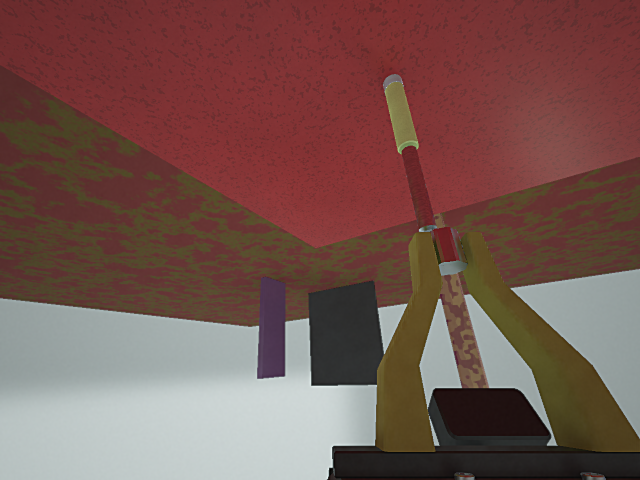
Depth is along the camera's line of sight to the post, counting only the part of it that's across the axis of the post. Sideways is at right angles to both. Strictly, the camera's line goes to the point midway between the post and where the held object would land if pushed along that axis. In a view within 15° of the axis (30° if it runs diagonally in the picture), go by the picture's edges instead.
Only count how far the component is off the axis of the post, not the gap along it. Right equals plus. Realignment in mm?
-4.4 mm

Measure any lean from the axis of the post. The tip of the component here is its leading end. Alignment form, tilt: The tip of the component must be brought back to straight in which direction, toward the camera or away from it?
The tip must be brought back 7° toward the camera.

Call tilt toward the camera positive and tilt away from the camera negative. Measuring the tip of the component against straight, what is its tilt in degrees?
-7°
